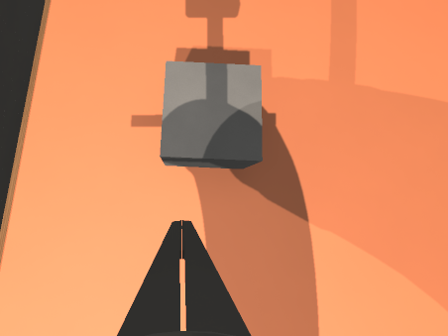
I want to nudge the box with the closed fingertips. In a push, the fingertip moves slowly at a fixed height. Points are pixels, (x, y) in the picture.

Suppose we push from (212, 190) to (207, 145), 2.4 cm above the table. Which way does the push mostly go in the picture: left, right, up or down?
up

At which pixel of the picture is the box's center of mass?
(208, 120)

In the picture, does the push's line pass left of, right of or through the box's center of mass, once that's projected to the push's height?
Through it

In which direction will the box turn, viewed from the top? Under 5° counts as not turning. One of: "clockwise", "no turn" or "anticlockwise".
no turn
